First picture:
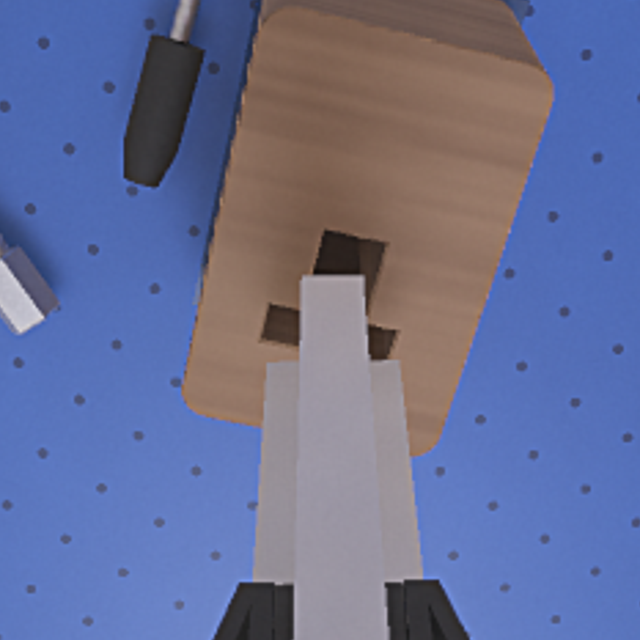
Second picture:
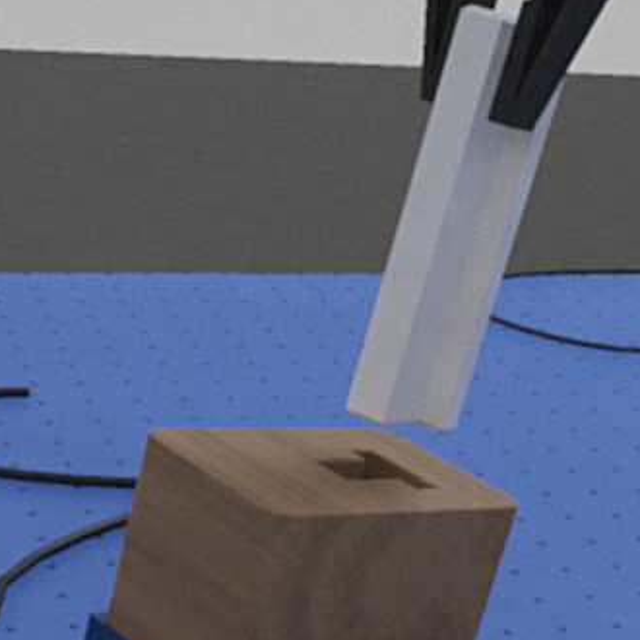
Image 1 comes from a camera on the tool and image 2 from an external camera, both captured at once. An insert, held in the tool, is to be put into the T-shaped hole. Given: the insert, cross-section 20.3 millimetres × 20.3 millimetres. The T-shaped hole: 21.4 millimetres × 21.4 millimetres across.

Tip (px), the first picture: [332, 331]
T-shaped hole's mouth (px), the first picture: [339, 296]
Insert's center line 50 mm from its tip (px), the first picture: [337, 544]
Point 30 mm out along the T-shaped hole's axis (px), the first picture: [341, 392]
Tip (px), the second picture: [388, 418]
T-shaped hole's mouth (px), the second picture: [368, 468]
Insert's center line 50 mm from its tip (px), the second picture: [460, 178]
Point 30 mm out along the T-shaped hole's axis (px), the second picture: [407, 331]
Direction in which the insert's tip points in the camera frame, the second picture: [-0.26, 0.91, 0.32]
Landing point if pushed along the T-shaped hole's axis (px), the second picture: [373, 470]
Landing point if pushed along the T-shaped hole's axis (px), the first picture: [332, 297]

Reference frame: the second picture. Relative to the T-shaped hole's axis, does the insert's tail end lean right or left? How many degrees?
Right, 0.8°

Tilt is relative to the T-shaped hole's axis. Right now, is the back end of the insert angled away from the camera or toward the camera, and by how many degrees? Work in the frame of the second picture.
Away from the camera, 2.0 degrees

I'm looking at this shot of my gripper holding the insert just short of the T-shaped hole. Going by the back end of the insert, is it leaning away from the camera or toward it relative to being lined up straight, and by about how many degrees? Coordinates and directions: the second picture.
Away from the camera, 2.0°

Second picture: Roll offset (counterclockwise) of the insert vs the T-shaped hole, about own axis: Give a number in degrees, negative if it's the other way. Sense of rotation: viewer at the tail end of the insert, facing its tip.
14.2

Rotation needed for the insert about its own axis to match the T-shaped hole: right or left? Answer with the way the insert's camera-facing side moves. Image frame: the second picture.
Left

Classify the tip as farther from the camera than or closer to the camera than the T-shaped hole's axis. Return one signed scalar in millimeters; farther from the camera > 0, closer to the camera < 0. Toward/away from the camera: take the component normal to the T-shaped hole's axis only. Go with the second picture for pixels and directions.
-0.4

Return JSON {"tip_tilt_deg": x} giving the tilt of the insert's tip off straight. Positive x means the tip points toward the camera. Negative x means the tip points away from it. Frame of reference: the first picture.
{"tip_tilt_deg": 2.1}

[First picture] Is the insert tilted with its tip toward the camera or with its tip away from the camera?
It's tilted 2.1° with its tip toward the camera.
